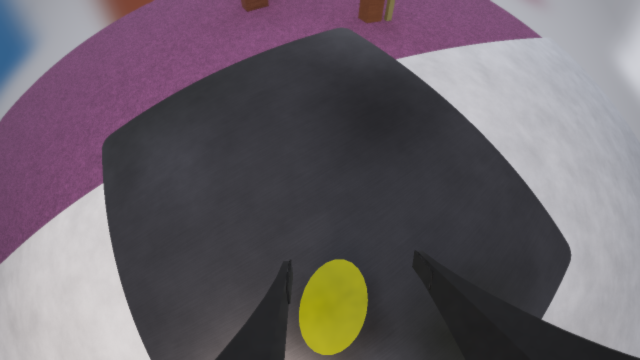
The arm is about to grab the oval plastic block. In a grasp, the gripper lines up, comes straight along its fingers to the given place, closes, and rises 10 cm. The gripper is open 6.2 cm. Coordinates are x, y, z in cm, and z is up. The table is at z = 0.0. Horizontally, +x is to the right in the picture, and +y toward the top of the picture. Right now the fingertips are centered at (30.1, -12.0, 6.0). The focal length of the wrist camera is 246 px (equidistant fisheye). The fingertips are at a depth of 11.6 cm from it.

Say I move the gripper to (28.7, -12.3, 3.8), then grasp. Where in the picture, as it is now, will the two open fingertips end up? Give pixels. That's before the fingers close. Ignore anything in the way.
(272, 277) and (378, 271)

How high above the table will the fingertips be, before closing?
3.8 cm

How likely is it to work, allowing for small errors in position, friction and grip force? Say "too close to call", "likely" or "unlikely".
likely

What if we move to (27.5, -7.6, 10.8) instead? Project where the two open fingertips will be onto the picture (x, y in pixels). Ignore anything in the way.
(224, 134) and (379, 128)

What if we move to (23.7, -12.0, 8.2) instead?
(155, 248) and (282, 253)

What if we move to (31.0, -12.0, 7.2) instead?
(310, 264) and (439, 252)
